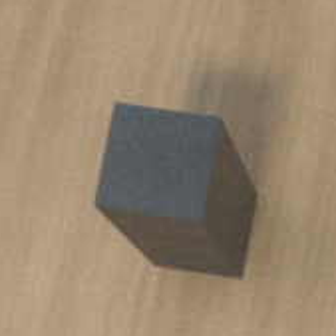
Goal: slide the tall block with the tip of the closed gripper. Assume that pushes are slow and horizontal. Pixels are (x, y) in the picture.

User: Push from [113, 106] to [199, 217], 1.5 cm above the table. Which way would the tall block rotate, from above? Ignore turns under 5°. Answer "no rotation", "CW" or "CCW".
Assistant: no rotation

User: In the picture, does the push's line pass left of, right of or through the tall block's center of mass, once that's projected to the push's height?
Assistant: Through it

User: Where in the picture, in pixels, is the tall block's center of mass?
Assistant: [184, 199]

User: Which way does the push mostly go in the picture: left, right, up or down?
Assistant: down
